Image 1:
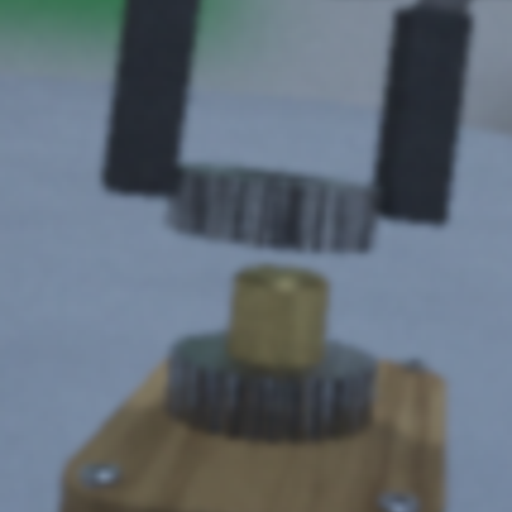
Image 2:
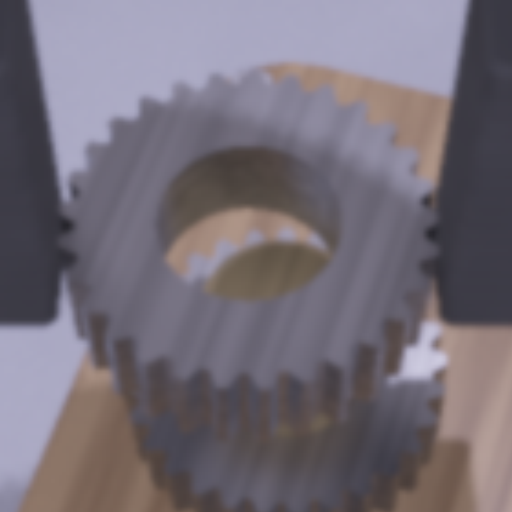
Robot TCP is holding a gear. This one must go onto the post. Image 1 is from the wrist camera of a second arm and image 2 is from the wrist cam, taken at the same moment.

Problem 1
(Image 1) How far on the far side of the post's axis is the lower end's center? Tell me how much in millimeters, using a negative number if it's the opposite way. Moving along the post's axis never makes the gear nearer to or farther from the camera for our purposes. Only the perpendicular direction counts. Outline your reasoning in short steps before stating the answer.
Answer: Image 1: lower end at (270, 237), post at (283, 271)
Image 2: lower end at (249, 282), post at (281, 301)
Let g be the gap along the axis, d the offset away from image 1's camera, and s the offset to the right in image 1
s ≈ -2.1 mm
In image 1 it looks 4.4 mm out along the axis: 0.98 g + 0.17 d = 4.4
In image 2 it looks 1.6 mm out along the axis: 0.5 g + 0.84 d - 0.2 s = 1.6
Solving: g = 4.7 mm, d = -1.4 mm
=> -1.4
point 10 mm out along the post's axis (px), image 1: (290, 198)
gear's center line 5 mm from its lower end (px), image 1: (275, 200)
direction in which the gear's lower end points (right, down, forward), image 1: [-0.13, 0.99, -0.02]
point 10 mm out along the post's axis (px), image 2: (278, 234)
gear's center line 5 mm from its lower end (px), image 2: (249, 245)
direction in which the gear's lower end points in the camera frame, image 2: [0.00, 0.45, 0.89]
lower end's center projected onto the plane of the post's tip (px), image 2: (251, 312)
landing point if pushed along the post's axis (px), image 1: (267, 272)

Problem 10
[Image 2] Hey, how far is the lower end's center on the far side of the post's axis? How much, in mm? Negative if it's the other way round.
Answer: -0.8
